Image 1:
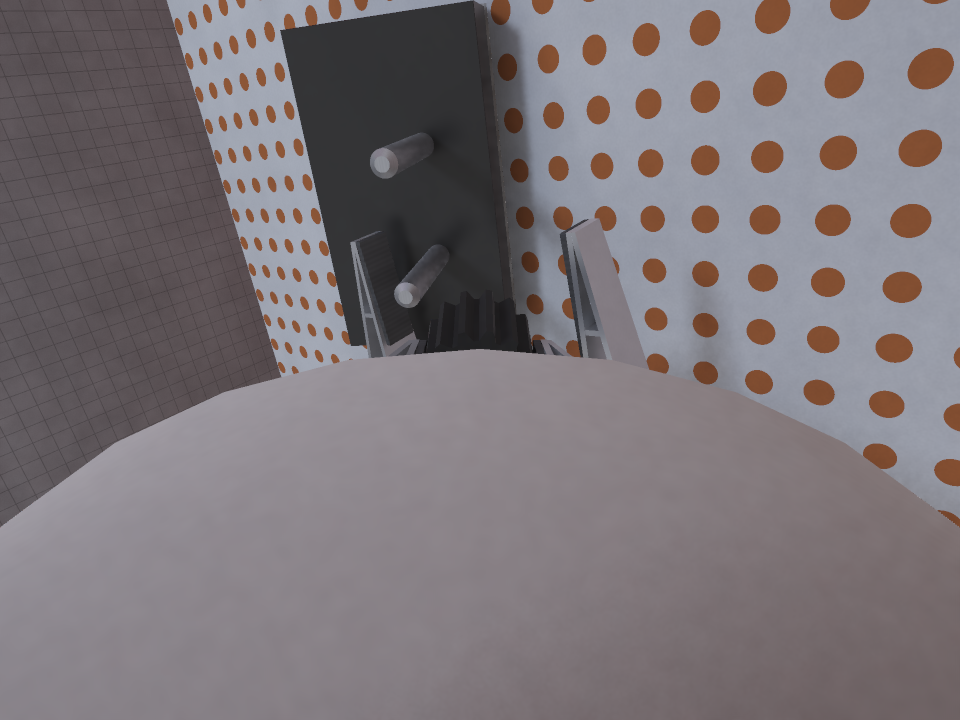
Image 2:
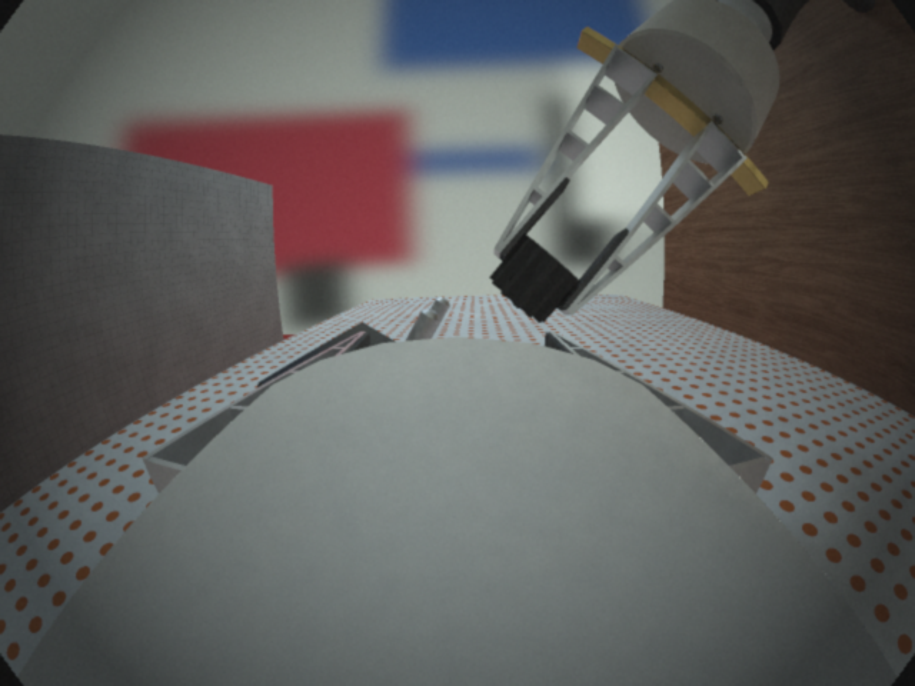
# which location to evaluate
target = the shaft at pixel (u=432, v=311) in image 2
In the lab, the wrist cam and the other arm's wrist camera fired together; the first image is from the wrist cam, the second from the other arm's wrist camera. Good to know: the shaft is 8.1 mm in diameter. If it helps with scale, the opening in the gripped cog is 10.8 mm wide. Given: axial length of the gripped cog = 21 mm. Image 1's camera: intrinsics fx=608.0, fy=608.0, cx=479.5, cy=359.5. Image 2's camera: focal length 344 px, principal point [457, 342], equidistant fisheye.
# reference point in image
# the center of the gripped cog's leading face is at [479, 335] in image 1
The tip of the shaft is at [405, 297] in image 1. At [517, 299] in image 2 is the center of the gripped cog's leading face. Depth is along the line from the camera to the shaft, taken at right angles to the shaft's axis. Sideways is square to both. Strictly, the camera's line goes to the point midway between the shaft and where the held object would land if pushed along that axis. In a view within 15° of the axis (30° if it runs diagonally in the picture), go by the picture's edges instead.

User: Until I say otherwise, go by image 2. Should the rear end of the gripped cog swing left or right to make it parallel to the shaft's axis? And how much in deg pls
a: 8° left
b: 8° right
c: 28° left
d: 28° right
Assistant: a
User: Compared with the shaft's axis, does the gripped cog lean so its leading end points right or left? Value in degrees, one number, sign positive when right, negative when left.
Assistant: -8
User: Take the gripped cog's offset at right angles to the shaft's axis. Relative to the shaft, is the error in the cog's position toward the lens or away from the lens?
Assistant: Toward the lens
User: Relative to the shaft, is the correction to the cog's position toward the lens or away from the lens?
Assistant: Away from the lens
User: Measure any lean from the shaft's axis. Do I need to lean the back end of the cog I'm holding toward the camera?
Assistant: No.
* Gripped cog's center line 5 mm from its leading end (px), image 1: [479, 344]
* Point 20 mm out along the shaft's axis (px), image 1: [385, 322]
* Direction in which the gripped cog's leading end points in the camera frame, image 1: [0.00, -0.54, 0.84]
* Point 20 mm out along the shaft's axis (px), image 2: [457, 266]
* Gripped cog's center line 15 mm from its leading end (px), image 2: [543, 268]
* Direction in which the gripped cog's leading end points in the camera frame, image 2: [-0.59, 0.71, 0.38]
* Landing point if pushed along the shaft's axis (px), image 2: [488, 346]
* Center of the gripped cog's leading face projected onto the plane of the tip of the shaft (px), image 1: [491, 306]
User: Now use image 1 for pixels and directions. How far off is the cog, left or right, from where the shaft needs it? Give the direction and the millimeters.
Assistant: 23.0 mm right
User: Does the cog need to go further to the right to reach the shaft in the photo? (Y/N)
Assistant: N
